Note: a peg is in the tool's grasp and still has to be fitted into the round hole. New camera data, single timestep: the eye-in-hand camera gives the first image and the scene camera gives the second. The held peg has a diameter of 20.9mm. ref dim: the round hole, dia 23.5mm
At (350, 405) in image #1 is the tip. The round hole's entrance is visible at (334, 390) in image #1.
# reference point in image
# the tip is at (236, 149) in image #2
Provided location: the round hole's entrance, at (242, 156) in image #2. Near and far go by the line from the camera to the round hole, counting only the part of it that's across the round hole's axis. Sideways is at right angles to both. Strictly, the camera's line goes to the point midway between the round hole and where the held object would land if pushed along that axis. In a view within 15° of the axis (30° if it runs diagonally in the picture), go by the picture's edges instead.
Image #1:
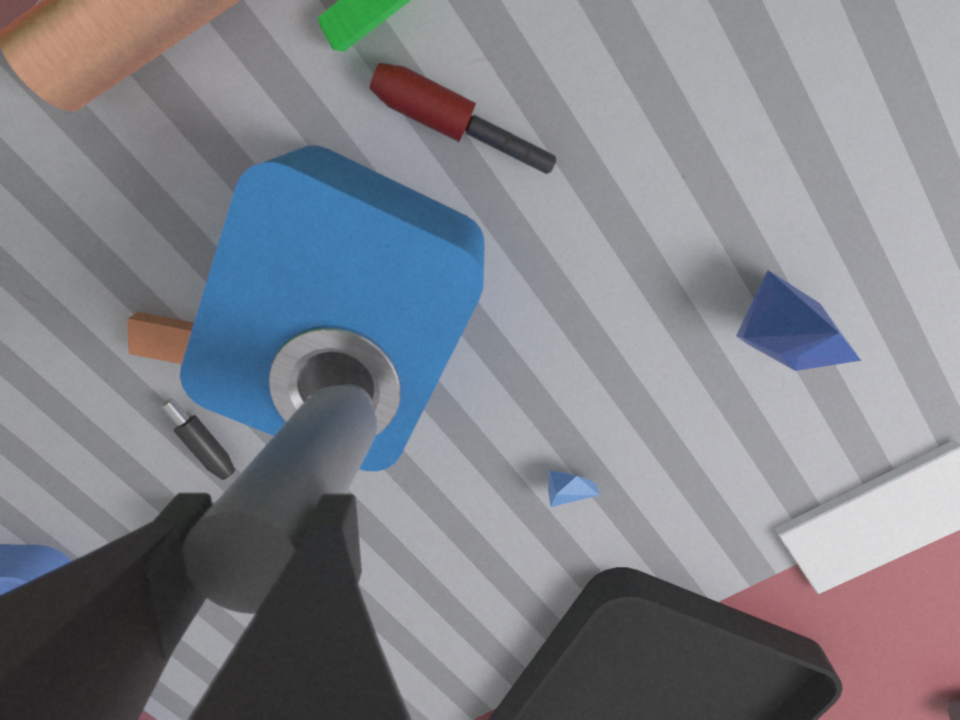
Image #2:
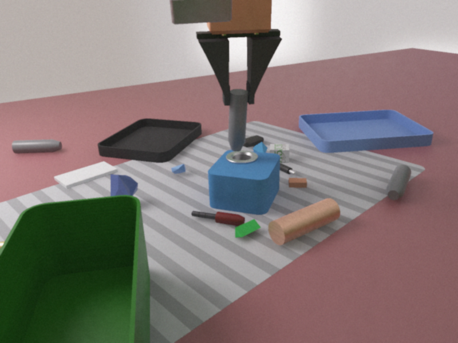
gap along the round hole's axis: 9.9 mm
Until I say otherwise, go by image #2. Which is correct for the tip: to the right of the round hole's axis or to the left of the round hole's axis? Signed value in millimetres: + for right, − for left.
-6.9
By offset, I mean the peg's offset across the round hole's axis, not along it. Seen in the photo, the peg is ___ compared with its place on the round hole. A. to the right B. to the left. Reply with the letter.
B
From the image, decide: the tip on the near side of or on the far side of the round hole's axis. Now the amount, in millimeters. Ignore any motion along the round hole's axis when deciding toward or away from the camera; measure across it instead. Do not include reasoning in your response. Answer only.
near side, 1.3 mm
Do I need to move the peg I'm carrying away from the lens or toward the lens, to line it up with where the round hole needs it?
I need to move it away from the lens.
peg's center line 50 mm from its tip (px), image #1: (288, 496)
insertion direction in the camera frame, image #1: [0.02, -0.41, 0.91]
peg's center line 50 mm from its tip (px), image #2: (238, 110)
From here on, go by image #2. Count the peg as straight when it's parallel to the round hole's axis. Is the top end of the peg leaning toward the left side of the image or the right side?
Right side
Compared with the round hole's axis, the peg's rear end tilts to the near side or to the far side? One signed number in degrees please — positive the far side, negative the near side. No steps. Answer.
-6
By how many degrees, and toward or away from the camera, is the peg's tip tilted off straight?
6 degrees, away from the camera.
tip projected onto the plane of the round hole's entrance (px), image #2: (236, 156)
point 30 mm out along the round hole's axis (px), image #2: (241, 133)
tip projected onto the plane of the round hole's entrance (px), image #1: (357, 389)
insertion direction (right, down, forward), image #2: [0.03, 0.91, 0.42]
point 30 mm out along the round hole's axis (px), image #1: (307, 443)
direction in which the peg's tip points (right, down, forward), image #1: [0.07, -0.31, 0.95]
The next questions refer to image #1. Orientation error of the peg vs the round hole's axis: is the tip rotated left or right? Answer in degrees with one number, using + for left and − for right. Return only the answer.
-5
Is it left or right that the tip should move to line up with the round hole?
left
